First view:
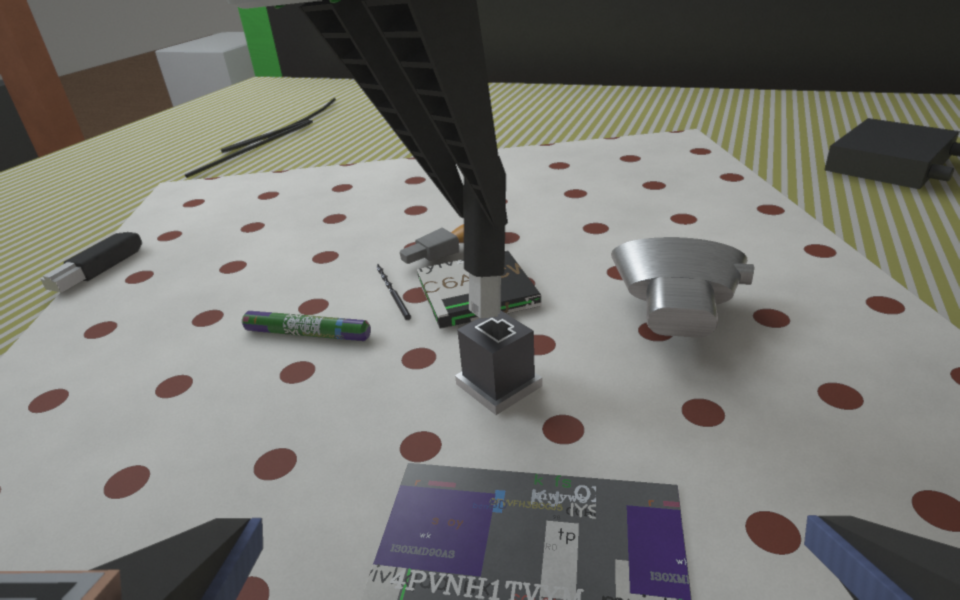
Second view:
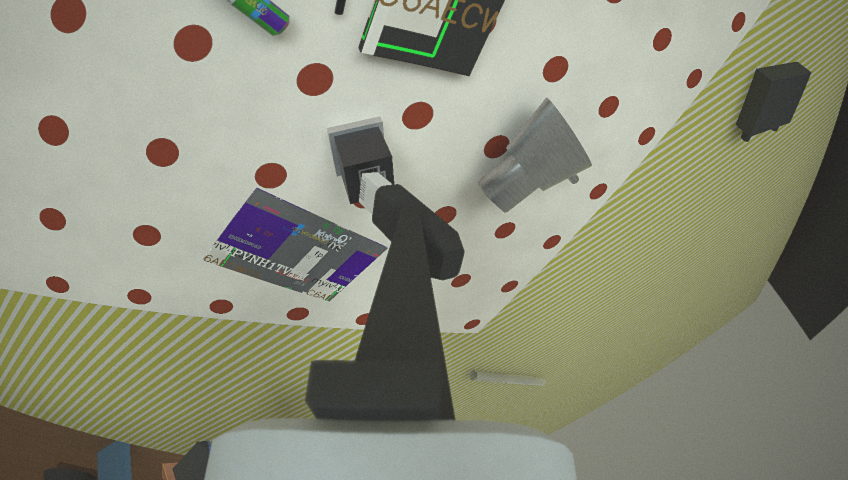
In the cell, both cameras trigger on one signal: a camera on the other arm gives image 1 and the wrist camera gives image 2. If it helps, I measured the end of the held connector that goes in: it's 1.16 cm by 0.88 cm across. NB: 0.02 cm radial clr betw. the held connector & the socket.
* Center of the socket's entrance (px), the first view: (495, 329)
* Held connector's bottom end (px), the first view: (483, 313)
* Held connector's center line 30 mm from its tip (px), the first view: (484, 229)
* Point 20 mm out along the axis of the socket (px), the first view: (491, 282)
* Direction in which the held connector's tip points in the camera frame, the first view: [-0.01, 0.97, 0.26]
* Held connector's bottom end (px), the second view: (367, 186)
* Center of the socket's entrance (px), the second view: (370, 180)
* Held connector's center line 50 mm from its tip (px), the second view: (442, 255)
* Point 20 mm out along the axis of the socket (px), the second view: (383, 215)
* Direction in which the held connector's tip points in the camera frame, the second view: [-0.54, -0.50, 0.68]
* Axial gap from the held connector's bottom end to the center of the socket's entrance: 7 mm
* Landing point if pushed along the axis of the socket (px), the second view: (364, 175)
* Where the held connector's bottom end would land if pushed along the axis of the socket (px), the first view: (484, 328)
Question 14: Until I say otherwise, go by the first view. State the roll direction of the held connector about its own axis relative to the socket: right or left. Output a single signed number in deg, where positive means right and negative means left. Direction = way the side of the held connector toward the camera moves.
-17.9
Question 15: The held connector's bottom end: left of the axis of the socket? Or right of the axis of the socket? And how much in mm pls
Left, 4 mm
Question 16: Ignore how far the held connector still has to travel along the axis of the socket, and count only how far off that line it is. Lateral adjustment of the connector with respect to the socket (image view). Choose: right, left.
Right
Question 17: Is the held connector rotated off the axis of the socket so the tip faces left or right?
Left
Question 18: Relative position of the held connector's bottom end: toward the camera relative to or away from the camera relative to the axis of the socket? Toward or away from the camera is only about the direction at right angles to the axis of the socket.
Away
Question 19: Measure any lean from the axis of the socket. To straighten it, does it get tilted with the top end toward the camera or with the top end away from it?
Top toward
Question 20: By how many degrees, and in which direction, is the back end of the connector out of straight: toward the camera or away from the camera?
17.4°, away from the camera
